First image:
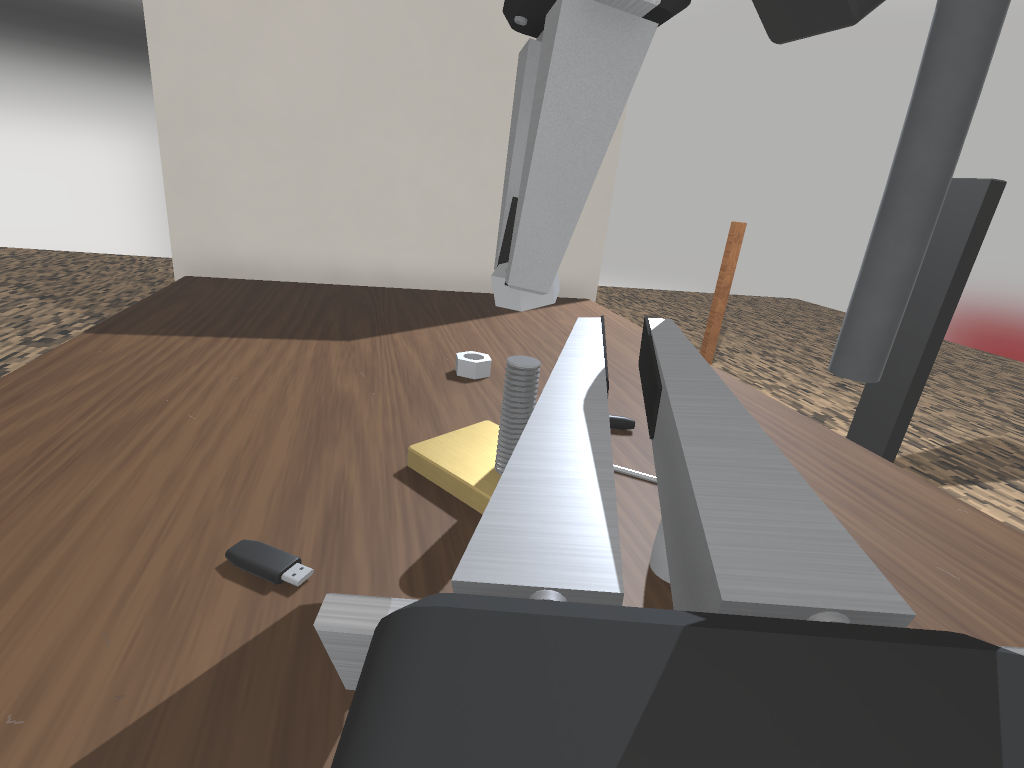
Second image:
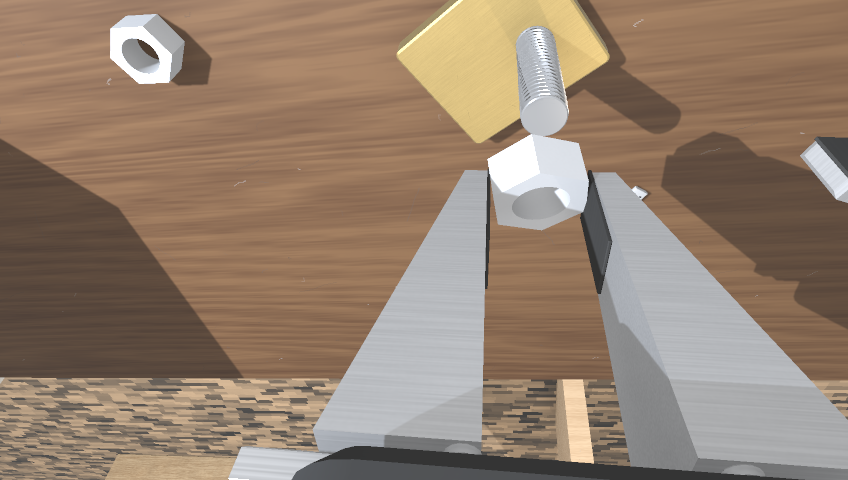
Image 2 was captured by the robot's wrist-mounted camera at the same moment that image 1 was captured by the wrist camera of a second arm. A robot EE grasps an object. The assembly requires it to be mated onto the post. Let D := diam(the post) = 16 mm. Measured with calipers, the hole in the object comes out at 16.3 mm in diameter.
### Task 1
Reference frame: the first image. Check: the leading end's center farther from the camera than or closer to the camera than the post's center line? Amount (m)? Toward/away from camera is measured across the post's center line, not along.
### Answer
farther, 0.005 m
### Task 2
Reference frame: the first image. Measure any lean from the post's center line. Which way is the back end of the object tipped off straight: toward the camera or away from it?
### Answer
The back end is tipped toward the camera.
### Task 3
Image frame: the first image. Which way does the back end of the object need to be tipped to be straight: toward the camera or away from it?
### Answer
The back end needs to be tipped away from the camera.
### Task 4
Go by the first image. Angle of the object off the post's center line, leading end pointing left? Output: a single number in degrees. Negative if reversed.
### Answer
-13
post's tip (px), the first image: (523, 360)
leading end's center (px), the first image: (528, 298)
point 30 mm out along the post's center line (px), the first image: (531, 292)
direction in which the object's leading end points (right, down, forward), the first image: [0.14, 0.86, 0.50]
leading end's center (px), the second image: (533, 166)
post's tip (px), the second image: (544, 117)
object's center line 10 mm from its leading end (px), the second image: (538, 193)
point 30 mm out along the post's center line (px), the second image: (551, 172)
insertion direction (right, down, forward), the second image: [0.09, -0.70, 0.71]
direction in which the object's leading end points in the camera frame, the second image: [-0.05, -0.86, 0.51]
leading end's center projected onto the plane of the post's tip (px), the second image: (528, 117)
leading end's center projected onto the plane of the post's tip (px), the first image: (521, 356)
